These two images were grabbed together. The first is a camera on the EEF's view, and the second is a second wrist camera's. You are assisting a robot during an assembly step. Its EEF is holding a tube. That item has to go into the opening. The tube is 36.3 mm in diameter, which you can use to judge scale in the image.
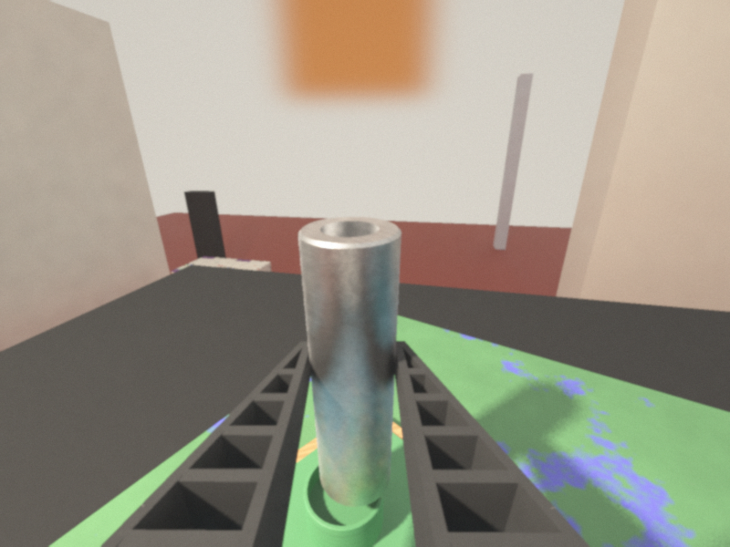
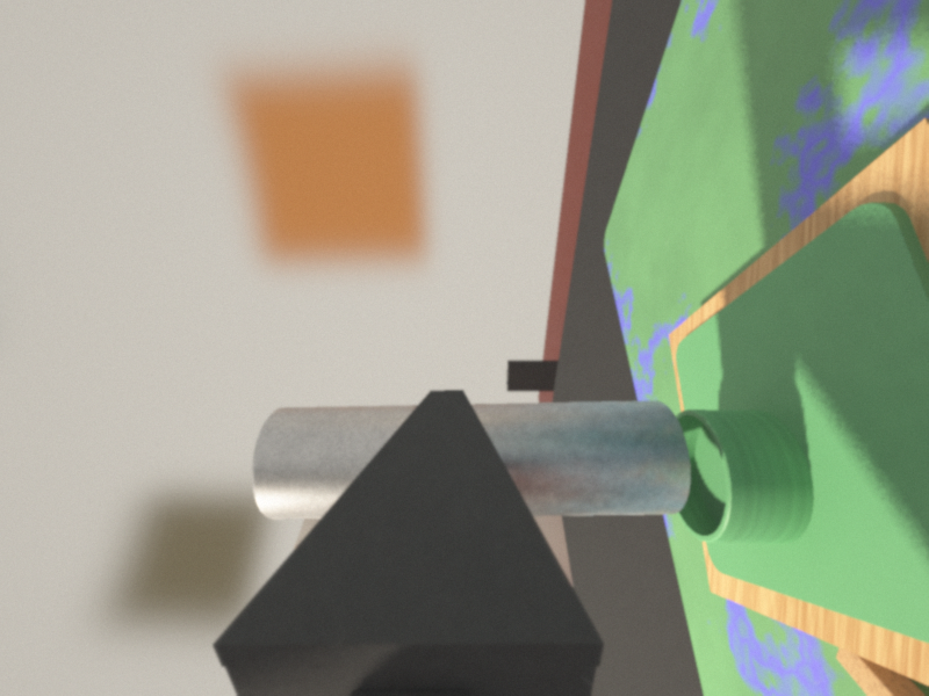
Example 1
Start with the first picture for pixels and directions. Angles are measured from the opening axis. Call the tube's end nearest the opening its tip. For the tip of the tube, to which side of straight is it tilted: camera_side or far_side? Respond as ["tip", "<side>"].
["tip", "far_side"]
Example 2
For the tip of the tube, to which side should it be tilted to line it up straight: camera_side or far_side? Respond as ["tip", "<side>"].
["tip", "camera_side"]
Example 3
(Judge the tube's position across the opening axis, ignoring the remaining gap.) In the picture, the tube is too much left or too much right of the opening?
Too much right
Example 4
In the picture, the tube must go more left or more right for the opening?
More left
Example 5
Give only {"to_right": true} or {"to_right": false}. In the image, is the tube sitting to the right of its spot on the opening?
{"to_right": true}
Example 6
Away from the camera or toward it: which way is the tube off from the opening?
away
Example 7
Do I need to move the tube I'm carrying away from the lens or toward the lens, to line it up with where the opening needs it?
I need to move it toward the lens.
